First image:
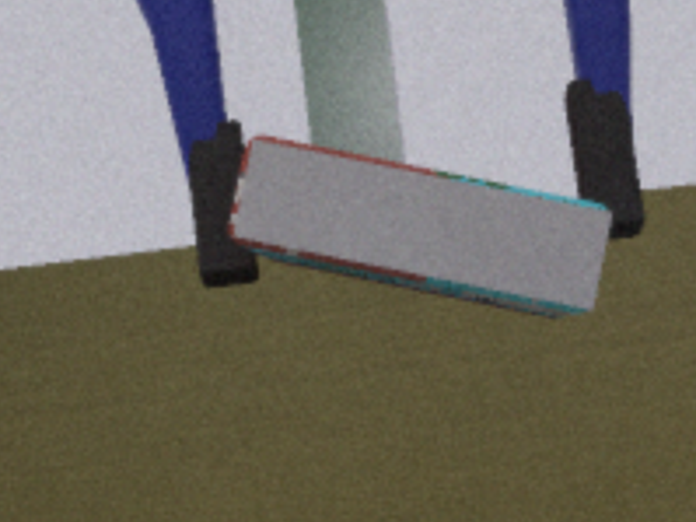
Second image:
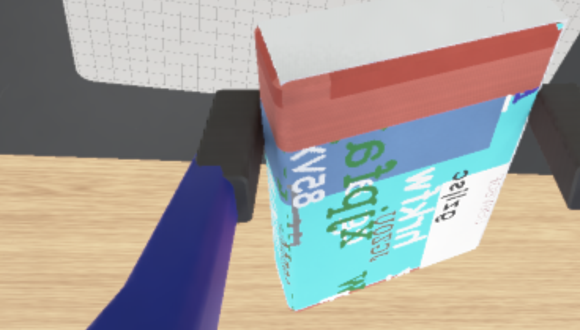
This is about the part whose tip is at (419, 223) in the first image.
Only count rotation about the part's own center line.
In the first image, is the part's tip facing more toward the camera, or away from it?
Toward
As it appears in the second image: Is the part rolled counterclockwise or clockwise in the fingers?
Counterclockwise
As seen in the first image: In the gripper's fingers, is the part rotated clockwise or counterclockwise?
Clockwise
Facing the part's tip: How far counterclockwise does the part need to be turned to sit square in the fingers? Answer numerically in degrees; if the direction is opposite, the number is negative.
+18
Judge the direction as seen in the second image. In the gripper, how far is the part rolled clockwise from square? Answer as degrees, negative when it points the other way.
-18
